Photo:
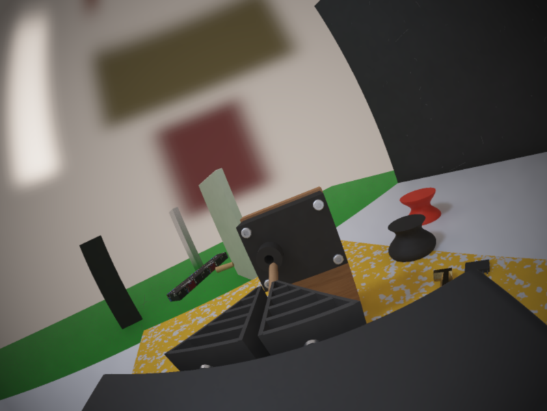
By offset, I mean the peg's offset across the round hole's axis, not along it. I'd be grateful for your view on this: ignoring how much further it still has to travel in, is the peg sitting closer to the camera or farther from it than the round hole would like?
farther
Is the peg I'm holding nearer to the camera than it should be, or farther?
It's farther than it should be.
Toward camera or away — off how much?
1.9 mm away from the camera.
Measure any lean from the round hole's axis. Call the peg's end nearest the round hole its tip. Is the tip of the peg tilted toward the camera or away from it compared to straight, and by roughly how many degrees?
Toward the camera, 5°
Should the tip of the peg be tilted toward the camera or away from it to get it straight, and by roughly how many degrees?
Away from the camera, 5°
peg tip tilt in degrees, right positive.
-6
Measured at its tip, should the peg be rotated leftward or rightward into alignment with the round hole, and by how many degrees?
Rightward, 6°
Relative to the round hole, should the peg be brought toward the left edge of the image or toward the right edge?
It should be brought toward the left edge.
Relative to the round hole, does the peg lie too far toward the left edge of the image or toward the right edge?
It lies too far toward the right edge.
